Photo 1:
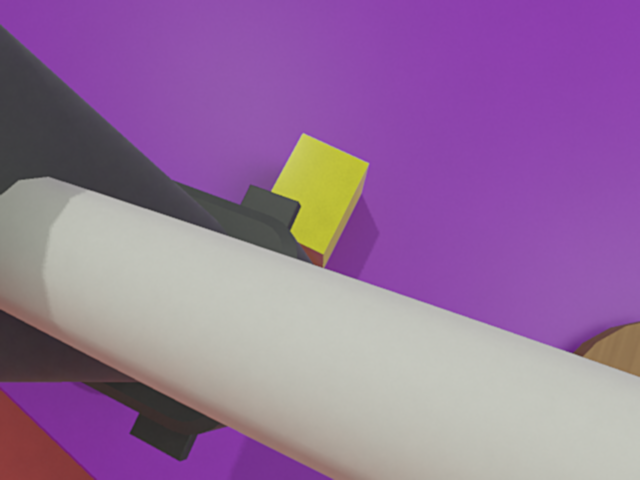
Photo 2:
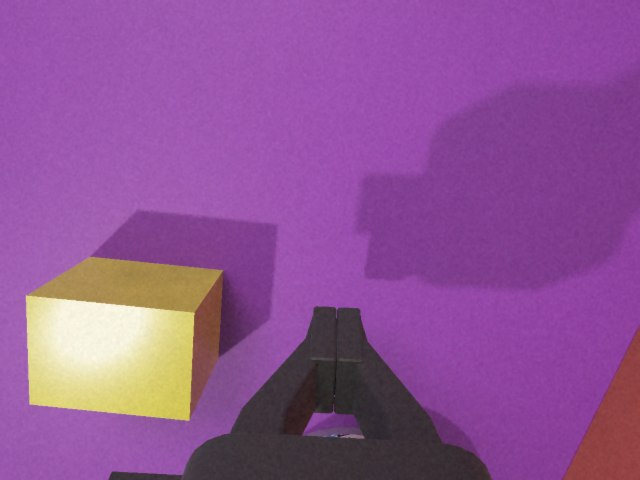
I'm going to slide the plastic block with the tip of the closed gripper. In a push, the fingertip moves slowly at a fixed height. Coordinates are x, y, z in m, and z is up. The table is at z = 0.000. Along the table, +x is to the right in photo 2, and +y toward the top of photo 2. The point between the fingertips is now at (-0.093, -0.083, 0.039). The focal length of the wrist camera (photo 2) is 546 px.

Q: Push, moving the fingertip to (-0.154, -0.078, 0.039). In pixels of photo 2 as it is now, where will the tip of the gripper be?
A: (150, 314)

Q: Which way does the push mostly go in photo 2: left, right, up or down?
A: left

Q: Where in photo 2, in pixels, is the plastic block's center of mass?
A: (135, 331)

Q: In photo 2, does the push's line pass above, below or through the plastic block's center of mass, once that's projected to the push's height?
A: Above it

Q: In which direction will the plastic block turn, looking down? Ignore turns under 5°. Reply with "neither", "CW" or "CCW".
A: CCW
